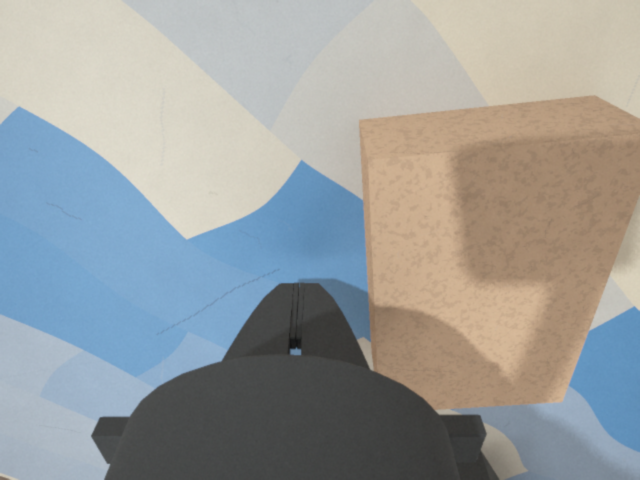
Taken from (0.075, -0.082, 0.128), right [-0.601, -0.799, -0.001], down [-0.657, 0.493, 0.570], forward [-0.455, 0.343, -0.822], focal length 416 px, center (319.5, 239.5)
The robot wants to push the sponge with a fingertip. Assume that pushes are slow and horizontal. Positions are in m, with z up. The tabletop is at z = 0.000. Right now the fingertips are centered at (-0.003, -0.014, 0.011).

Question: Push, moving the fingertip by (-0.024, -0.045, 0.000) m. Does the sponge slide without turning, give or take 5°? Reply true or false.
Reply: true
